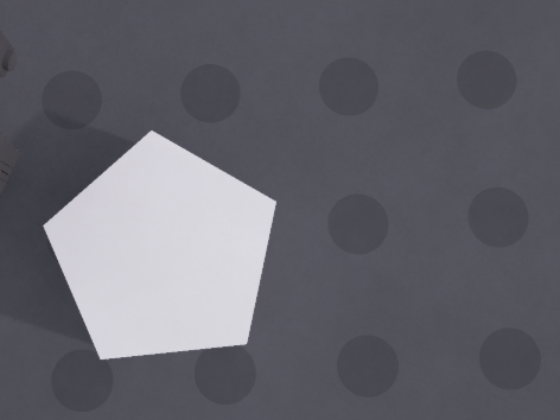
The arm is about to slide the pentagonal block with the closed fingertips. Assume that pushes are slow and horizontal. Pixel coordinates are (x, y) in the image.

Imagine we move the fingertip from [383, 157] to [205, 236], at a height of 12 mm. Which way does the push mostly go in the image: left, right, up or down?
left

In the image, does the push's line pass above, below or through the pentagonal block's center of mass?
Through it

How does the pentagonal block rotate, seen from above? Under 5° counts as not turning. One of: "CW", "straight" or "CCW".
straight
